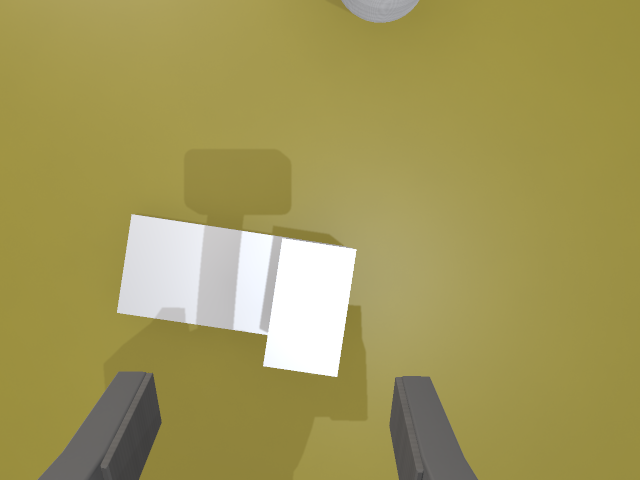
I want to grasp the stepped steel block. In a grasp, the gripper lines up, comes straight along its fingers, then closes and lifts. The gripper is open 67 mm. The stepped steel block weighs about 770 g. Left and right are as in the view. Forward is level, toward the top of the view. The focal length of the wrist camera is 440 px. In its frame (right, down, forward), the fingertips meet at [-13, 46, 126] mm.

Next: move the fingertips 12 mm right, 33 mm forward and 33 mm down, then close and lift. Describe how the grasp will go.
It's held firmly, and lifts cleanly.

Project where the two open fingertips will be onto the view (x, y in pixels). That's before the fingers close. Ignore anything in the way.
[224, 273] and [409, 277]

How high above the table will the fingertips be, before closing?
49 mm

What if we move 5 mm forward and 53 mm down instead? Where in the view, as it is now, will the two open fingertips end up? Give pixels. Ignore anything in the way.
[204, 336] and [368, 339]

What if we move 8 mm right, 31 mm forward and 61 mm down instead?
[226, 272] and [384, 275]

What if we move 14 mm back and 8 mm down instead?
[167, 434] and [387, 437]

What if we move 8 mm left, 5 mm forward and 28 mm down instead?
[164, 354] and [355, 357]

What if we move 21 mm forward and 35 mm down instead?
[192, 305] and [374, 308]
